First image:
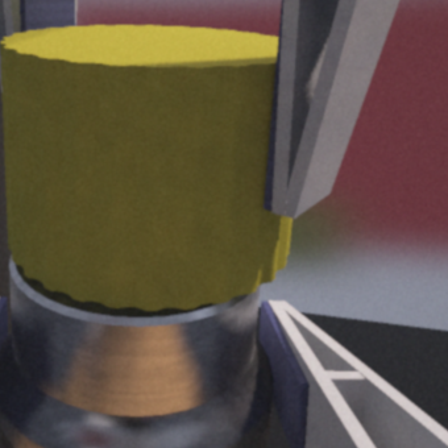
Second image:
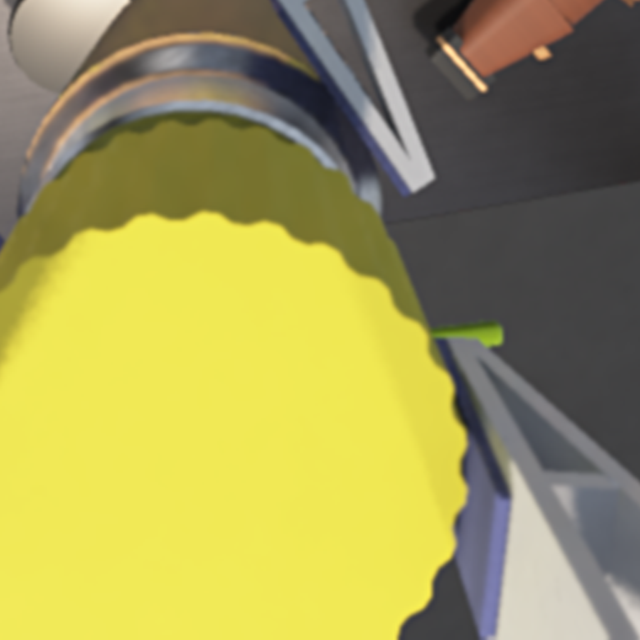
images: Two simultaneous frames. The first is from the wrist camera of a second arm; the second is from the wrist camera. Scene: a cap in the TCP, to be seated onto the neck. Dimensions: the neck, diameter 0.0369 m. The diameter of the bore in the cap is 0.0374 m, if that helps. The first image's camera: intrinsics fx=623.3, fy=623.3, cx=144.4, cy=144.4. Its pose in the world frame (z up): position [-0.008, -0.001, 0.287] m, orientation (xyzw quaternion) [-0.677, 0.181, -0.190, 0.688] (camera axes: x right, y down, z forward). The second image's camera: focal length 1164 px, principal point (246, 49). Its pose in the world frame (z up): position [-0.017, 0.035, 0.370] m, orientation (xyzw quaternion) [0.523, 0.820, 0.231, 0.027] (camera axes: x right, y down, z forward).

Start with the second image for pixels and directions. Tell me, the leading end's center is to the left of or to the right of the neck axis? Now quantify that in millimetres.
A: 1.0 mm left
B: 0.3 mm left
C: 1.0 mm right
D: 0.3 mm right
C
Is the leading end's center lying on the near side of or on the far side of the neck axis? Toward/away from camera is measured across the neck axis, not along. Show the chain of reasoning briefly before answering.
The second image: leading end at (201, 321), neck at (195, 279)
The first image: leading end at (148, 236), neck at (136, 251)
Let g be the gap along the axis, d the offset away from the second image's camera, and s the offset to the right in the second image
s ≈ 1.0 mm
In the second image it looks 4.2 mm out along the axis: 0.36 g + 0.93 d - 0.01 s = 4.2
In the first image it looks 2.4 mm out along the axis: 0.89 g + 0.35 d + 0.28 s = 2.4
Solving: g = 0.7 mm, d = 4.3 mm
Answer: Far side
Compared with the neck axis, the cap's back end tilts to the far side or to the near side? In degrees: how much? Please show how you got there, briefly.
Leading end at (201, 321)
20 mm back along its center line: (195, 416)
If it were straight, that would be at (195, 416)
The difference has a component of 0.0 px to the near side
At about 10.99 px/mm, that's 0.0 / 10.99 = 0.0 mm
Its back end leans asin(0.0 / 20) = 0° that way
Answer: 0°
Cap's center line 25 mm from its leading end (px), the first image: (153, 75)
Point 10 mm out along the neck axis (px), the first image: (137, 188)
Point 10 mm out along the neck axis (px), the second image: (191, 318)
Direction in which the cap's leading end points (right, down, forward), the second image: [-0.01, -0.17, 0.98]
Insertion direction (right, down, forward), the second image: [-0.01, -0.17, 0.98]
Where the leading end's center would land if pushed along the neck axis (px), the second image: (201, 318)
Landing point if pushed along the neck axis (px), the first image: (148, 240)
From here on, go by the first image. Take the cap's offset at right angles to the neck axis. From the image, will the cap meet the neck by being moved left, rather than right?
Yes
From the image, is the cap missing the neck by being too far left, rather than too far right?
No
